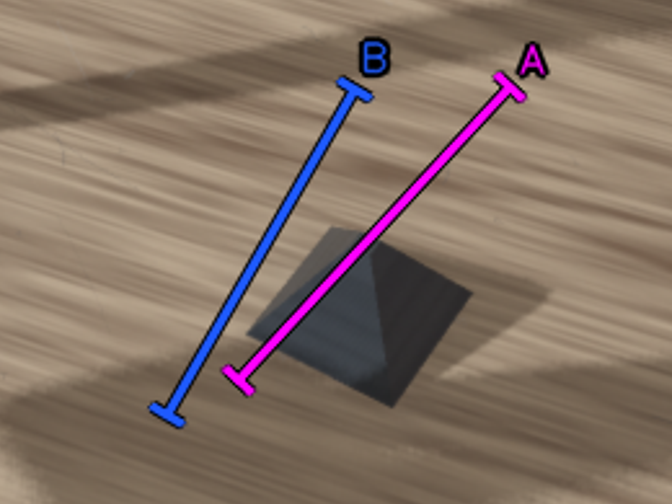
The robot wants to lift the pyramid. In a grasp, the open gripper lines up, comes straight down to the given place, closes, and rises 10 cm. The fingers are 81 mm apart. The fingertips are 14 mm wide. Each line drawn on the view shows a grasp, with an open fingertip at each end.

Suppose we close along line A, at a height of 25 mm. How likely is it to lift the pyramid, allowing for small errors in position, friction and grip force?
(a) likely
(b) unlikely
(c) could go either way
b
